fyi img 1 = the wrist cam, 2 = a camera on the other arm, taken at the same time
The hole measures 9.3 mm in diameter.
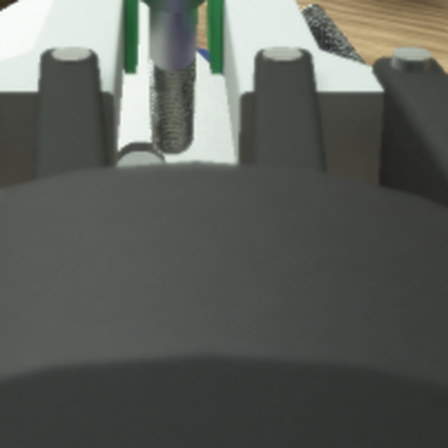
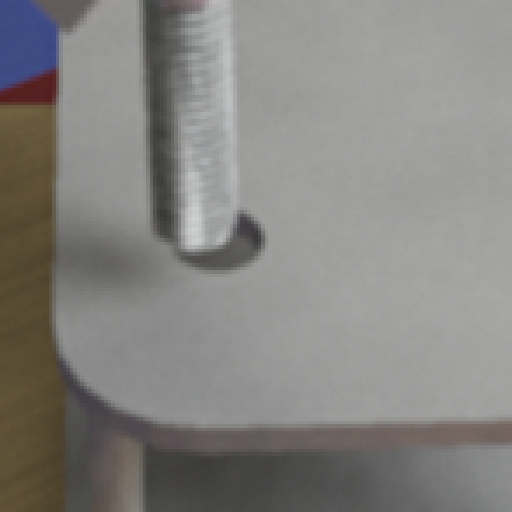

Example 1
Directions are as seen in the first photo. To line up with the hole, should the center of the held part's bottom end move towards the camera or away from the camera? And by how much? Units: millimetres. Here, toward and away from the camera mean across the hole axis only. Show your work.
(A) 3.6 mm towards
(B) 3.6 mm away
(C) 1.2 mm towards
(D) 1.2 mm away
The first photo: lower end at x=171, y=137, hole at x=140, y=162
The second photo: lower end at x=193, y=225, hole at x=216, y=238
Let g be the gap along the axis, d the offset away from the first photo's camera, and s the offset to the right in the first photo
s ≈ 5.7 mm
In the first photo it looks 4.3 mm out along the axis: 0.53 g + 0.85 d - 0.02 s = 4.3
In the second photo it looks 1.1 mm out along the axis: 0.74 g - 0.37 d - 0.57 s = 1.1
Solving: g = 6.5 mm, d = 1.2 mm
Final answer: C
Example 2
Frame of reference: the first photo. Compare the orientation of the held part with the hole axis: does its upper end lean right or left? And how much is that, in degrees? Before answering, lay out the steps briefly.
Lower end at x=171, y=137
30 mm back along its center line: x=172, y=38
If it were straight, that would be at x=172, y=33
The difference has a component of 0.3 px right
At about 6.28 px/mm, that's 0.3 / 6.28 = 0.0 mm
Its upper end leans asin(0.0 / 30) = 0° that way
Final answer: 0°
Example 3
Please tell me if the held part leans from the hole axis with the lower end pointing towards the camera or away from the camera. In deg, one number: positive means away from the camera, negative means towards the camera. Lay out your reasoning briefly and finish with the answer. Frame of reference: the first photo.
If it were straight, the held part would be seen about 33° from end-on
It's seen about 31° from end-on
Its upper end leans 33 - 31 = 2° towards the camera, so its lower end points away from the camera
Final answer: 2
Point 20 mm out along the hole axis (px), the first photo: x=138, y=99
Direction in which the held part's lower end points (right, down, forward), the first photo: [0.00, 0.61, 0.79]
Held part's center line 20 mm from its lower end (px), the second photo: x=188, y=47
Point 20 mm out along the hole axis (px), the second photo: x=221, y=73
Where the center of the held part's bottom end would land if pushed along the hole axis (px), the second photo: x=192, y=276
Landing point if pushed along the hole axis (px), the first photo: x=171, y=157
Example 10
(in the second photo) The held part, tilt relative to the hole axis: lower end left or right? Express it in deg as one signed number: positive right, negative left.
2
